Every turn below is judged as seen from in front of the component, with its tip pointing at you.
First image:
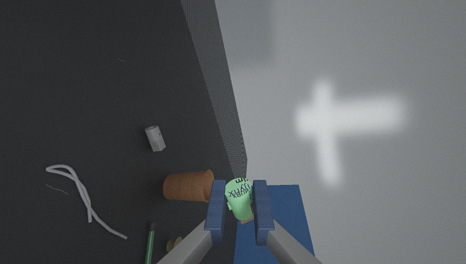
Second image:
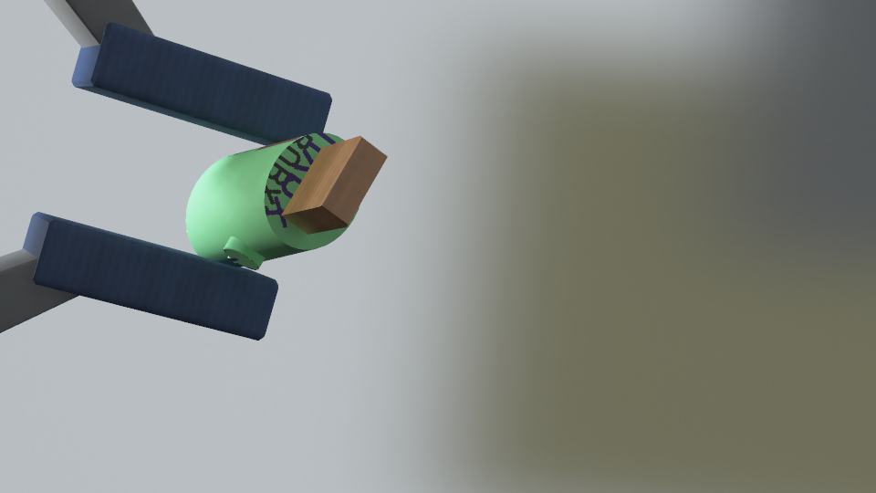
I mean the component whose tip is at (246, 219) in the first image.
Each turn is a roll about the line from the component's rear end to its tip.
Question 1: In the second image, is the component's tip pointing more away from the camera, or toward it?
Toward
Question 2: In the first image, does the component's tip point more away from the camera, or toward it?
Away
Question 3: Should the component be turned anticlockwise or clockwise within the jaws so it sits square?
Anticlockwise
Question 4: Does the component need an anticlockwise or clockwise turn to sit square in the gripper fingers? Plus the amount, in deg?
Anticlockwise, 19°
